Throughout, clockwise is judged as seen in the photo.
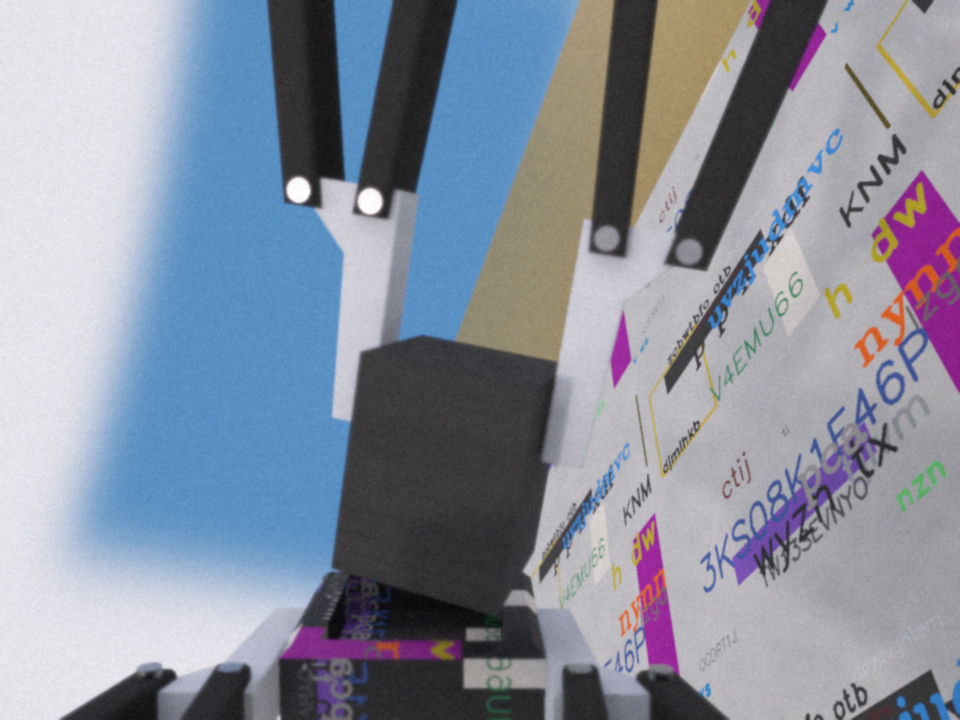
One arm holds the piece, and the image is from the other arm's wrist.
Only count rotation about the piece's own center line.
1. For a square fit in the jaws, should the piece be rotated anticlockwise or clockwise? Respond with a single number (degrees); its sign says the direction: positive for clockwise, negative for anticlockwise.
-4.4
